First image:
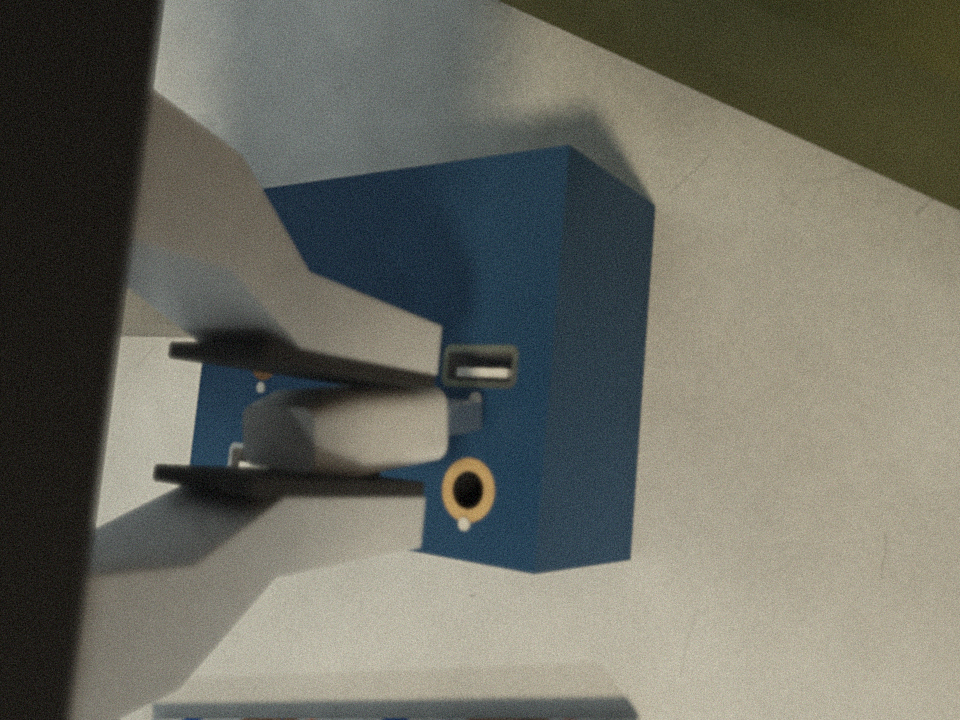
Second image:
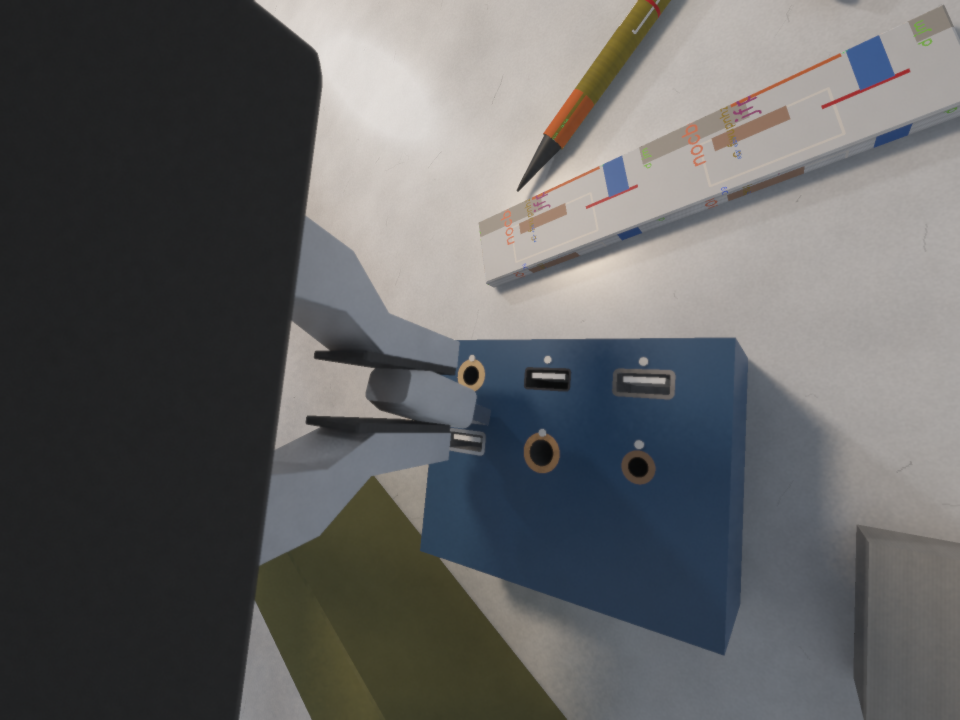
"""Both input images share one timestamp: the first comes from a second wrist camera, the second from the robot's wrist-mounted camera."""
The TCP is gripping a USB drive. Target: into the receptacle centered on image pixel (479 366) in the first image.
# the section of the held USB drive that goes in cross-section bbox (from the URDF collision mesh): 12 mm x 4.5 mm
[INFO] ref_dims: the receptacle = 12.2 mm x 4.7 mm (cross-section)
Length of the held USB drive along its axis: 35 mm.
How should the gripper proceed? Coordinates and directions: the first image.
Swing the USB drive's tail end 10 degrees up in the image, pivoting on its leading end. Shift the USB drive 8 mm up in the image and 2 mm closer to the camera. Then push it straight in.
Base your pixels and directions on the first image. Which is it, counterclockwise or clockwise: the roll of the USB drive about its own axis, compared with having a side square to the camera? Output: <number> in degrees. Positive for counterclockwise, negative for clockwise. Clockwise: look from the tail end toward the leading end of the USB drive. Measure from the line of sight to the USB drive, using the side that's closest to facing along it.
-9
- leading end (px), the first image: [451, 413]
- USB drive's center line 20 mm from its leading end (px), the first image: [363, 425]
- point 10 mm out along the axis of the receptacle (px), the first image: [440, 357]
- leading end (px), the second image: [472, 415]
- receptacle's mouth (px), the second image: [465, 441]
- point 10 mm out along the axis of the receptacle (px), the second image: [443, 441]
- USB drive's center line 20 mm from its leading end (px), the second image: [429, 400]
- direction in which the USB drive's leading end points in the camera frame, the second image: [0.53, 0.29, 0.79]
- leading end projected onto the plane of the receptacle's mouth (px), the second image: [476, 415]
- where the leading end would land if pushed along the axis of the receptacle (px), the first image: [458, 413]
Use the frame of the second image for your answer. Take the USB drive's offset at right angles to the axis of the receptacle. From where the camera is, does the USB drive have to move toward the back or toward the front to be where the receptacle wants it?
back
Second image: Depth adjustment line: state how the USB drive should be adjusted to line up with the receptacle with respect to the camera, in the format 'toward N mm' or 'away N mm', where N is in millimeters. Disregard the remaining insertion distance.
away 4 mm
